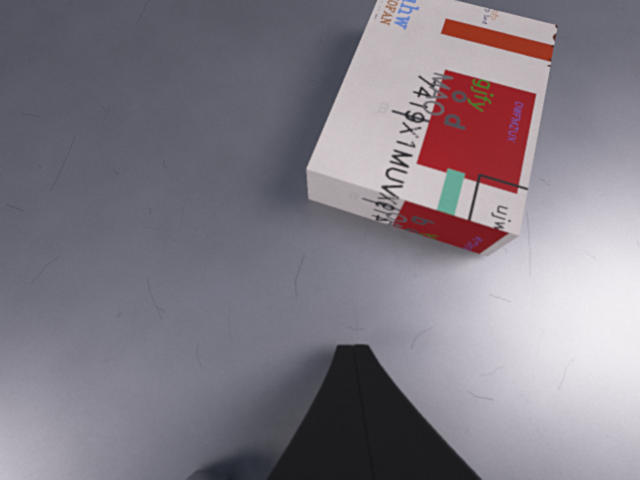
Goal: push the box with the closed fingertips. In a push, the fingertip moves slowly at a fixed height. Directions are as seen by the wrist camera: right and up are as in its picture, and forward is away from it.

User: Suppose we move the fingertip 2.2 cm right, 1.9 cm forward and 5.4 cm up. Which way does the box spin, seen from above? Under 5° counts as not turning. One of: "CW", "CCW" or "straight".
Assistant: straight
